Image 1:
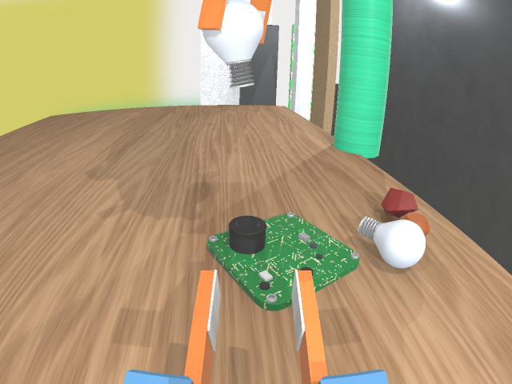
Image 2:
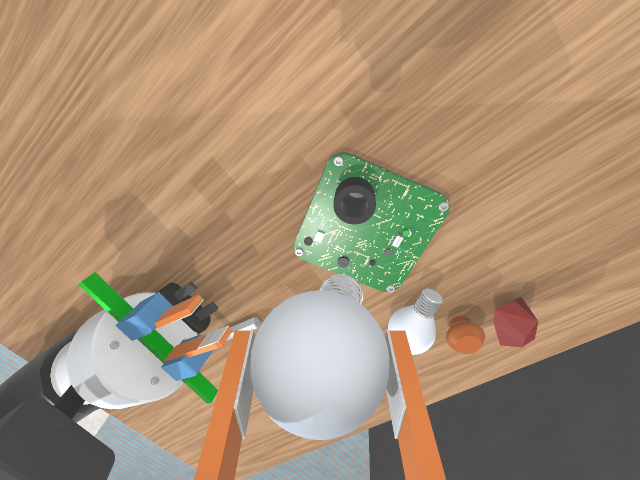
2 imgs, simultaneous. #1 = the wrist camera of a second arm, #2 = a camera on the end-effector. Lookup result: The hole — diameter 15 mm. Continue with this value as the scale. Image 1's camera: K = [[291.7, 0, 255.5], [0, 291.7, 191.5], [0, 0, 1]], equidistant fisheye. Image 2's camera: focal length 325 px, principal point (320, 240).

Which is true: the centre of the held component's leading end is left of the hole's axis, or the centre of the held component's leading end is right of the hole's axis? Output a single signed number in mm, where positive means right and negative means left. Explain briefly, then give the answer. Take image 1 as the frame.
Leading end at (242, 86), hole at (247, 224)
Gap along the axis ≈ 84.4 mm
Pushed straight in, it lands at (240, 224)
Its miss has a component of 7.6 px left
Scale that way ≈ 1.58 px/mm
Offset = 7.6 / 1.58 = 4.8 mm
=> -4.8

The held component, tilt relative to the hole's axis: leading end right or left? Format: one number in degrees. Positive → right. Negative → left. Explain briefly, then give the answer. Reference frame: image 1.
Leading end at (242, 86)
30 mm back along its center line: (233, 32)
If it were straight, that would be at (243, 31)
The difference has a component of 10.1 px left
At about 1.91 px/mm, that's 10.1 / 1.91 = 5.3 mm
Its tail end leans asin(5.3 / 30) = 10° that way, so its leading end points right
=> 10

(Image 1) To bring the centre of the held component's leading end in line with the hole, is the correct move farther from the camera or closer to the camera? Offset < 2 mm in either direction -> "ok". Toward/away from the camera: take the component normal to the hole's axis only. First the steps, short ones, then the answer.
Image 1: leading end at (242, 86), hole at (247, 224)
Image 2: leading end at (341, 292), hole at (354, 205)
Let g be the gap along the axis, d the offset away from image 1's camera, and s the offset to the right in image 1
s ≈ -4.8 mm
In image 1 it looks 72.6 mm out along the axis: 0.87 g + 0.5 d + 0.01 s = 72.6
In image 2 it looks -3.5 mm across the axis (right is positive): 0.82 d + 0.57 s = -3.5
Solving: g = 84.0 mm, d = -0.9 mm
=> ok

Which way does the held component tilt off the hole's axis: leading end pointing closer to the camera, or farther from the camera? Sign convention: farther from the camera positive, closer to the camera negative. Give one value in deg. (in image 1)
1
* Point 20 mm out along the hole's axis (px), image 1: (248, 195)
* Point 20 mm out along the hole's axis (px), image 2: (354, 220)
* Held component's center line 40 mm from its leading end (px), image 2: (312, 383)
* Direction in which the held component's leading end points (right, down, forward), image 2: [0.22, -0.34, 0.91]
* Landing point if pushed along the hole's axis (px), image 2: (348, 199)

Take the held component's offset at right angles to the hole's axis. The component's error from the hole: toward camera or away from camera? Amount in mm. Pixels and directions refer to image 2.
Toward camera, 3.4 mm.

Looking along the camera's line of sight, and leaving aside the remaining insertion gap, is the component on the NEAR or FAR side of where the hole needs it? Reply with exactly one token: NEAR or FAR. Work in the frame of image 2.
NEAR
